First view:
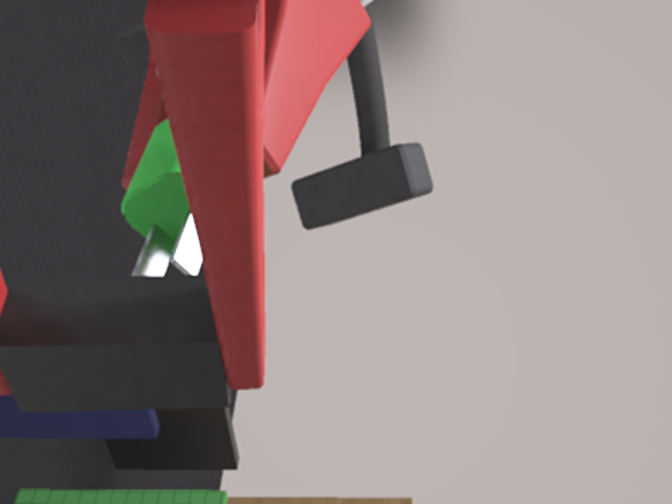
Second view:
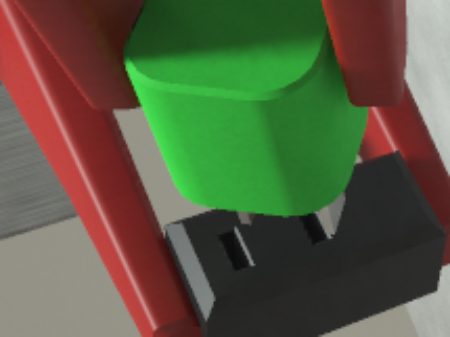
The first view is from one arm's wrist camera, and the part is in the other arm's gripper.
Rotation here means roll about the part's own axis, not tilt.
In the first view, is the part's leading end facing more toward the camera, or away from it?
toward

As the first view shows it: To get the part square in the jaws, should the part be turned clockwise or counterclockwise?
clockwise

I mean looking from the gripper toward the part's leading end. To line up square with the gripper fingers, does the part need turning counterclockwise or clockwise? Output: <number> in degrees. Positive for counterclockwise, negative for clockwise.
+9
